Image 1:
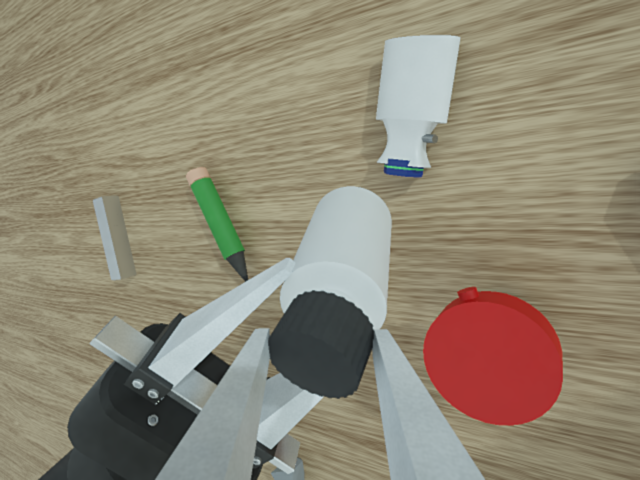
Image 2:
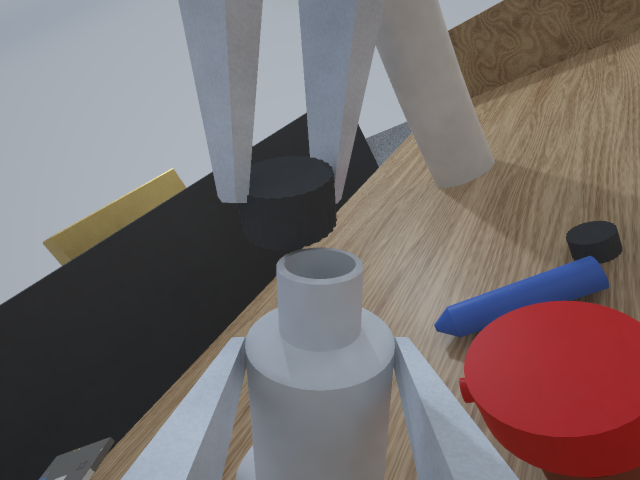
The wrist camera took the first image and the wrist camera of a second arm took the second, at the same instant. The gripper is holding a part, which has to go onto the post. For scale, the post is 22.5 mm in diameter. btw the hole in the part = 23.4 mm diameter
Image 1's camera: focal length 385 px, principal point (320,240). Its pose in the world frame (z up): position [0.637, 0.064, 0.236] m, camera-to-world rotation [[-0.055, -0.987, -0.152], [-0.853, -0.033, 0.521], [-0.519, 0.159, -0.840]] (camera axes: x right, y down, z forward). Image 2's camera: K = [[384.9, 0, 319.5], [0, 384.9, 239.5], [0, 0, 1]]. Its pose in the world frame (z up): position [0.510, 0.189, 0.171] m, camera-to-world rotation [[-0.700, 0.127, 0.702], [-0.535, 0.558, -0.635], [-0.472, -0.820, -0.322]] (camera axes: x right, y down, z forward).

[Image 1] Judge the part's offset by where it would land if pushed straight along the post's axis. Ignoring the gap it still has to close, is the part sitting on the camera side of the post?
Yes
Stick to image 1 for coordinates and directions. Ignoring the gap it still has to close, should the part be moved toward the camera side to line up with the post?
No
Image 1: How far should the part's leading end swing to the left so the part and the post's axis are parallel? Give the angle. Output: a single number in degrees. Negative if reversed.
11
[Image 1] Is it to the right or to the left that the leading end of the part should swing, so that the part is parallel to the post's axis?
Left
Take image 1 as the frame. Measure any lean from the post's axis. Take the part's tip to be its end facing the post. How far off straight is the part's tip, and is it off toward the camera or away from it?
9°, toward the camera
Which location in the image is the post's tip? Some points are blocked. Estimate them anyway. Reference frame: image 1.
(321,350)
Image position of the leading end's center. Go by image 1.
(331,324)
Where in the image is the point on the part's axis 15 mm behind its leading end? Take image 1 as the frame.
(311,365)
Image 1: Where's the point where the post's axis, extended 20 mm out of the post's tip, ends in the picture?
(309,402)
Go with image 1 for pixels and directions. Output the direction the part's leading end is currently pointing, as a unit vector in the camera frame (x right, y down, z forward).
[0.38, -0.58, 0.72]
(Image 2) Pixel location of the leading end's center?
(290,223)
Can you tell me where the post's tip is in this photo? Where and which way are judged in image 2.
(319,263)
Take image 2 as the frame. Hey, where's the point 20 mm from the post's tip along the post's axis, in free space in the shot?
(319,186)
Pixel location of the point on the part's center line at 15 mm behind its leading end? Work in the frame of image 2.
(283,176)
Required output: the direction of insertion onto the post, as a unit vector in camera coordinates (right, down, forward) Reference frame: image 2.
[0.00, 0.94, 0.35]
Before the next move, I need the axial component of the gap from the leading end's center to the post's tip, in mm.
5.5 mm
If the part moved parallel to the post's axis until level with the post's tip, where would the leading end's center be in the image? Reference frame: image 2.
(290,241)
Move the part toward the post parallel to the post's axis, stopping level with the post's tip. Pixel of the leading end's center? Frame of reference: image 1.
(334,312)
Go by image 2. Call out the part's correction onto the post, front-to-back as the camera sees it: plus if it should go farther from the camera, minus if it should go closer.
-16.3 mm
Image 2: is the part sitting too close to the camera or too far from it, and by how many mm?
too far from the camera, 16.3 mm
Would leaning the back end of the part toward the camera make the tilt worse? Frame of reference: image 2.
Yes
